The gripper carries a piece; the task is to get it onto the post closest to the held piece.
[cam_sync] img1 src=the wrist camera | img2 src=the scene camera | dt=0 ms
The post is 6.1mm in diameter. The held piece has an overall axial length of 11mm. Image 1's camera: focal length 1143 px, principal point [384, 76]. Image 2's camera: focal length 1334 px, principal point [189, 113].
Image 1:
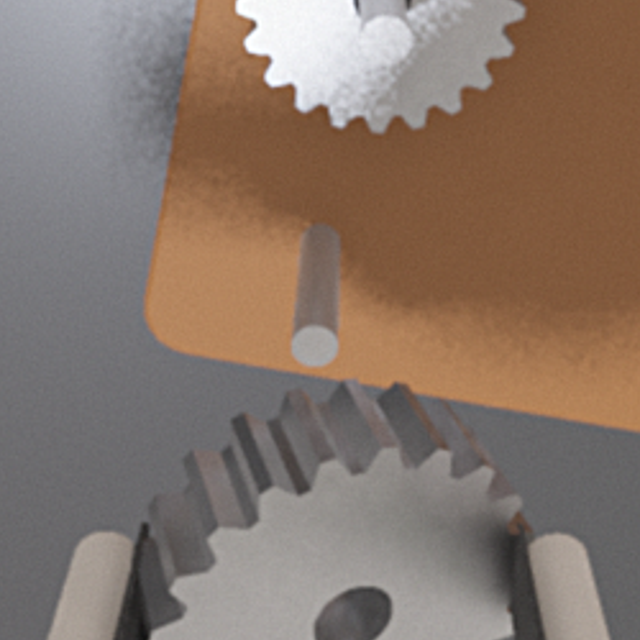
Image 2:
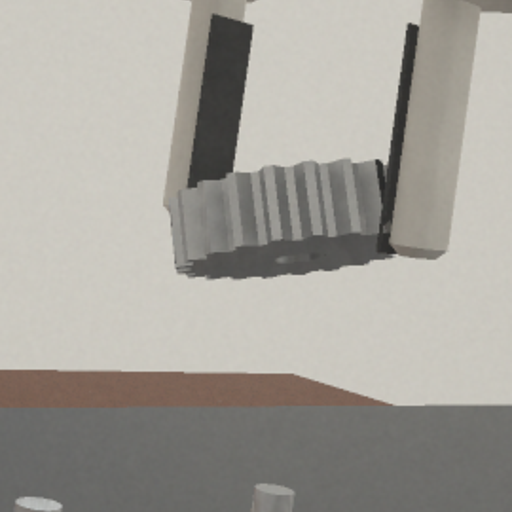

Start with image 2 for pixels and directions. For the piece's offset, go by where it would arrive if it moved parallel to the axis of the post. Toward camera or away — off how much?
0.8 mm away from the camera.
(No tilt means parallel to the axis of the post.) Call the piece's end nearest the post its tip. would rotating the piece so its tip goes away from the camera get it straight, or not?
yes
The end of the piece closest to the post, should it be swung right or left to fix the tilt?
It should be swung left.
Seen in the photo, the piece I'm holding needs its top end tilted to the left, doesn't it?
No
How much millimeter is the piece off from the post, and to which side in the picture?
1.1 mm to the left
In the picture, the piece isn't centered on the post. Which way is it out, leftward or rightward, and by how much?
Leftward, 1.1 mm
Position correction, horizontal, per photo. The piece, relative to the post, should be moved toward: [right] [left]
Right
